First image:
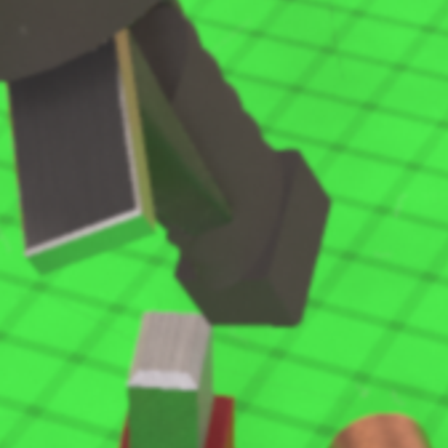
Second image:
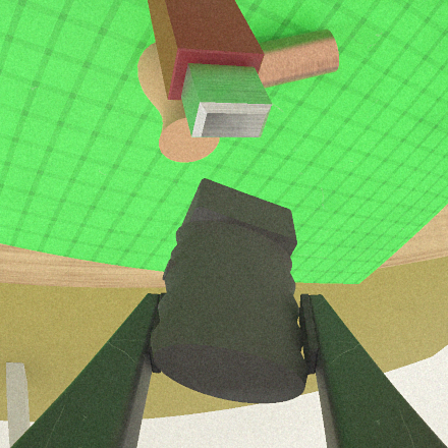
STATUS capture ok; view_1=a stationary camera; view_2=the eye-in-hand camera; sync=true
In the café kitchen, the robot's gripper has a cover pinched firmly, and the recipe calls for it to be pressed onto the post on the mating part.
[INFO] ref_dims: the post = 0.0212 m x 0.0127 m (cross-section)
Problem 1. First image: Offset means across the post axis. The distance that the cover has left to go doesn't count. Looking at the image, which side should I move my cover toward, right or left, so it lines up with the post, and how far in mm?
Left, 18.2 mm
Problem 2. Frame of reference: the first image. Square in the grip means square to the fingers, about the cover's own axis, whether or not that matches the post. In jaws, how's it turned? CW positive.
+23°
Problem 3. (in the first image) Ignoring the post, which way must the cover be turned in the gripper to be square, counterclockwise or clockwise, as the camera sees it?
It must be turned counterclockwise in the gripper.
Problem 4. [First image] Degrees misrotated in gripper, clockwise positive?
+23°
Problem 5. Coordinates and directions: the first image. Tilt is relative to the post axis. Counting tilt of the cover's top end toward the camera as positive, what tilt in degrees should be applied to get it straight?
-18°
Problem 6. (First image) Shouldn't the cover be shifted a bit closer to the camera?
No
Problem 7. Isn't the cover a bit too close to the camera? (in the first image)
Yes
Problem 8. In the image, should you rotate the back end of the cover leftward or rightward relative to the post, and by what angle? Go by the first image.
Rightward, 22°
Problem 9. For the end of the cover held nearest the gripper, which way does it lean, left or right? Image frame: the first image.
left
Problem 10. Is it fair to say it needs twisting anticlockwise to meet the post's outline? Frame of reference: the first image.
Yes
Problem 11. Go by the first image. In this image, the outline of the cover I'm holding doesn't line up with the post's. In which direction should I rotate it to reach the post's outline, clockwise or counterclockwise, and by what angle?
Counterclockwise, 11°.
